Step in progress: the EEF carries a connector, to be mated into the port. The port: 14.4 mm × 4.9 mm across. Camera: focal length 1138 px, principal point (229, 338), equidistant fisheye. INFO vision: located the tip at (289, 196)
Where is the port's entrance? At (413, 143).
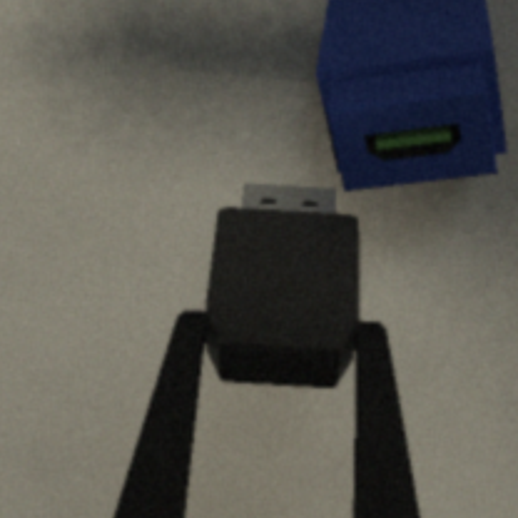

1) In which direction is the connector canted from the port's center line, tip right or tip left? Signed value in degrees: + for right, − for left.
-3.5

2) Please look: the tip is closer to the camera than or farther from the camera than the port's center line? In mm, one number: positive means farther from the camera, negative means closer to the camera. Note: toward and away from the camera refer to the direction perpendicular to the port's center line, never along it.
+10

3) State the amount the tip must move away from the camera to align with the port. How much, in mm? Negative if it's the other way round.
-10

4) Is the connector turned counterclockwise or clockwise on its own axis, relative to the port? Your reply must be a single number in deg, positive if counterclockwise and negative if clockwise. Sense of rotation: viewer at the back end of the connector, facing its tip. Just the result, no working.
-14.9

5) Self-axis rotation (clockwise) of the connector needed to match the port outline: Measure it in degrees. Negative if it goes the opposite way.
-14.9

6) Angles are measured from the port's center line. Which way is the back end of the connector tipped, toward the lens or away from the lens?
Away from the lens

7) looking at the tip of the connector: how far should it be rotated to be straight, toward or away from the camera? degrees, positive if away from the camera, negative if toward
+7.9°
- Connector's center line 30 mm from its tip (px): (280, 338)
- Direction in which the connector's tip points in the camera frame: [0.08, -0.73, 0.68]
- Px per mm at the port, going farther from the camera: 5.9
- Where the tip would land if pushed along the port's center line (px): (291, 186)
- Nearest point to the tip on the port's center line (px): (413, 152)
